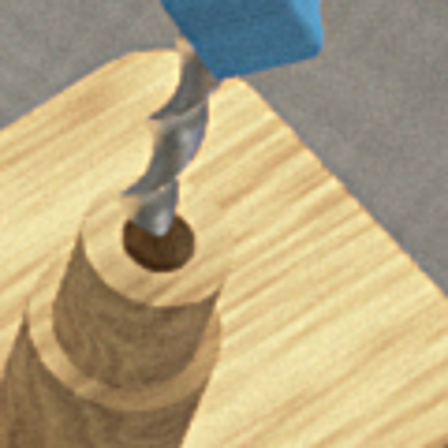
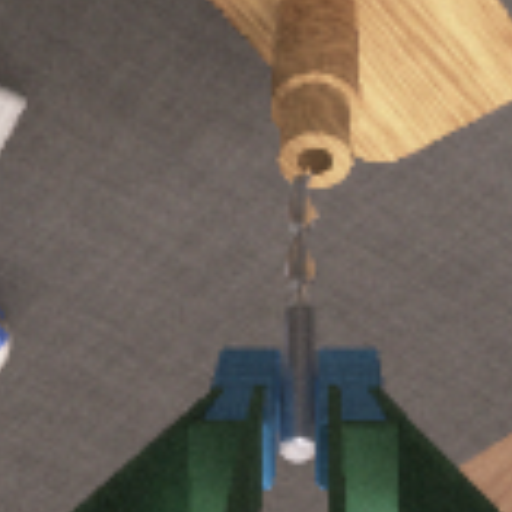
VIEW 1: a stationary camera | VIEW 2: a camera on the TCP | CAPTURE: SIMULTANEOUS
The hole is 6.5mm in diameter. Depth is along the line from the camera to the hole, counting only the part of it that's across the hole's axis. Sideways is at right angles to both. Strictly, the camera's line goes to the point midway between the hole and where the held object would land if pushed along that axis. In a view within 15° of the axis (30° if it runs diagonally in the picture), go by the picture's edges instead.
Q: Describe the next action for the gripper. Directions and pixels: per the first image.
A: Move the held cutter 2.0 mm to the right and 3.2 mm further from the camera. Then guide it straight in.

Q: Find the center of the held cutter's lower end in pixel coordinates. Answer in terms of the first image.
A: (142, 214)

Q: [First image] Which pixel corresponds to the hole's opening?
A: (158, 239)

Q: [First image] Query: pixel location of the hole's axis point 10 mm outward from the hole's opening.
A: (181, 181)

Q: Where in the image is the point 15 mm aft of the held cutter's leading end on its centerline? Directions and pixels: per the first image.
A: (177, 123)

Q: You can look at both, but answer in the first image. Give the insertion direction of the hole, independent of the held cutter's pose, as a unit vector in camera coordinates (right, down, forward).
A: [-0.03, 0.54, 0.84]

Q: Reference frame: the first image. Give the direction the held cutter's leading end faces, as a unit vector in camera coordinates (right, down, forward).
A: [-0.03, 0.55, 0.84]

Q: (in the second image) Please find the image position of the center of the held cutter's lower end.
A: (302, 178)

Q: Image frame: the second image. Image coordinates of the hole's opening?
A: (315, 161)

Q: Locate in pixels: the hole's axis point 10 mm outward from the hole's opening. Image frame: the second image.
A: (314, 199)

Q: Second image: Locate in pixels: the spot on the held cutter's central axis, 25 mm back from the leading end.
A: (300, 284)

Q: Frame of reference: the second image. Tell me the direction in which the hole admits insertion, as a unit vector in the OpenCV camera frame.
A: [0.00, -0.66, 0.75]

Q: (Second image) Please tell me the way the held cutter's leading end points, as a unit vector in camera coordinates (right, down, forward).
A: [0.00, -0.66, 0.75]

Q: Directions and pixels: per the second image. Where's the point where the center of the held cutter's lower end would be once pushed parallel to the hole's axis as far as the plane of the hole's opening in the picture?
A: (303, 148)

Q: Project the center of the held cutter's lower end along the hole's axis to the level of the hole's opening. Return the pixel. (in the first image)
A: (125, 260)

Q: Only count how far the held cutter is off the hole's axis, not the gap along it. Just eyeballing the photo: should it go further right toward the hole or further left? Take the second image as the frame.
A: It should go further right.

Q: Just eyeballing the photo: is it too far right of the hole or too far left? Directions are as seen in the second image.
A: It's too far left.
